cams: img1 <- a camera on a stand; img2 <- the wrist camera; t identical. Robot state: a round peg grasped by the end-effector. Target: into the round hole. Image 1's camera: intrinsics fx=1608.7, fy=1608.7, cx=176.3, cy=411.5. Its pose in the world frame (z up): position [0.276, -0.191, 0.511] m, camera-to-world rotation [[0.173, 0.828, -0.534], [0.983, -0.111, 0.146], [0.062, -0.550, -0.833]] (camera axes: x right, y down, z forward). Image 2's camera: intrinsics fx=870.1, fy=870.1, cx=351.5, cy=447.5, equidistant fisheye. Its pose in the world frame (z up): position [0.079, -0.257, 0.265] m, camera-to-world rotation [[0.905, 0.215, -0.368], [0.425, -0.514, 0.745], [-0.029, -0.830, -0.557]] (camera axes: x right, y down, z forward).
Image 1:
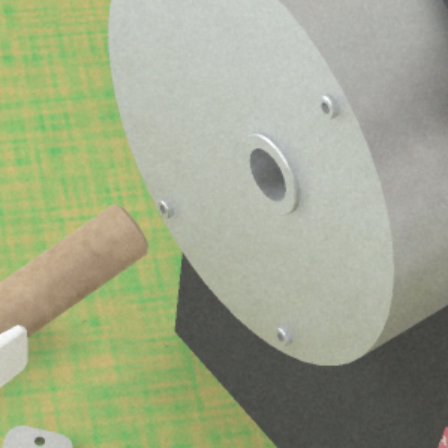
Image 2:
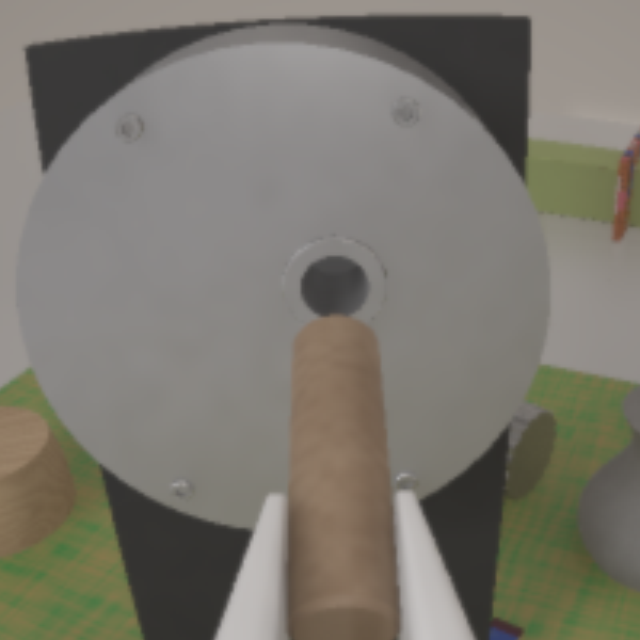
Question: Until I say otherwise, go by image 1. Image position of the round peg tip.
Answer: (132, 227)
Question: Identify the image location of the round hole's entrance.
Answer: (267, 175)
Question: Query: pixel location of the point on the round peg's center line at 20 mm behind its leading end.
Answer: (68, 271)
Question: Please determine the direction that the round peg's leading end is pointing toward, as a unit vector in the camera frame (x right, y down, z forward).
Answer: [0.80, -0.58, 0.18]
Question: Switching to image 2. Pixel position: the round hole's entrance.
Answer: (334, 287)
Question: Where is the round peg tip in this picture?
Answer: (335, 346)
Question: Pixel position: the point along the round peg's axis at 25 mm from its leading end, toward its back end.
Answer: (338, 450)
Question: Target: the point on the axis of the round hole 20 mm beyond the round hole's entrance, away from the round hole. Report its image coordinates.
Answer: (335, 326)
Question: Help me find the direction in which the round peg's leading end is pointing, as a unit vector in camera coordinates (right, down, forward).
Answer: [-0.03, -0.72, 0.69]
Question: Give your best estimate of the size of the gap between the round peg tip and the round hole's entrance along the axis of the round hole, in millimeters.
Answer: 45.1
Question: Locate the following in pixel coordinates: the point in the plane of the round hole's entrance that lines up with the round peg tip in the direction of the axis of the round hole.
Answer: (334, 253)
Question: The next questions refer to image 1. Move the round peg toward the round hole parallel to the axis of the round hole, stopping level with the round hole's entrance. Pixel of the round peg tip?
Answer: (271, 154)
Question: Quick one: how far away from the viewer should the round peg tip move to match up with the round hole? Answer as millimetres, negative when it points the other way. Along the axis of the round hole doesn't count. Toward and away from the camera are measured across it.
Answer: 7.1
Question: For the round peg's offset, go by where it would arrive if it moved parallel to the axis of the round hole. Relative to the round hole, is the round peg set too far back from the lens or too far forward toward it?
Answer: Too far forward toward the lens, 7.1 mm.
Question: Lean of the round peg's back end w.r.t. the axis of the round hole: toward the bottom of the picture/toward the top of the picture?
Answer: down
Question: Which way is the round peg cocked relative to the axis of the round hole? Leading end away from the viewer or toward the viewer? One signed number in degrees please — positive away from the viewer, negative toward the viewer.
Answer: -10.3
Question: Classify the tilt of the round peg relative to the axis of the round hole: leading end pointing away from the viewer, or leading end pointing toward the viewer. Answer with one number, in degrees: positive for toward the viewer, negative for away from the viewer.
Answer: 10.3
